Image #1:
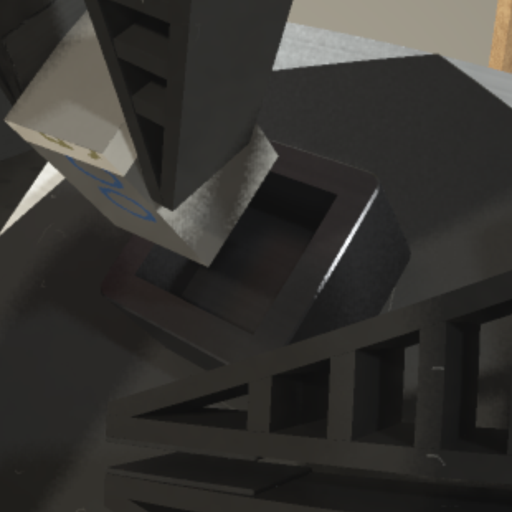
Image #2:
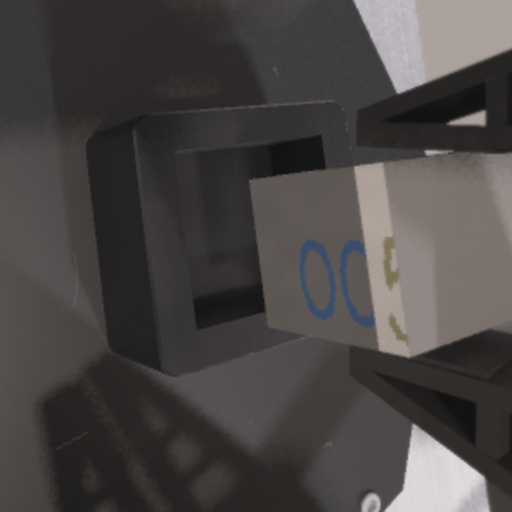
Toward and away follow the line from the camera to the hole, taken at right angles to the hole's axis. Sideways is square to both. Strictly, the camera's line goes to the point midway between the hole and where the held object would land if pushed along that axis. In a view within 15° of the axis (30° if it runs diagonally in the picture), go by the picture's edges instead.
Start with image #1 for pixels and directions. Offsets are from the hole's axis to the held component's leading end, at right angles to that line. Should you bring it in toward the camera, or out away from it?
Out away from it
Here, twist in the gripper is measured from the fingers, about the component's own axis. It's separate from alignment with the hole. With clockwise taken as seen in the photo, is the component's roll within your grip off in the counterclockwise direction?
Yes
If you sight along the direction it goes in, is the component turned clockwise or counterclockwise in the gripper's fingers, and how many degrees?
Counterclockwise, 6 degrees
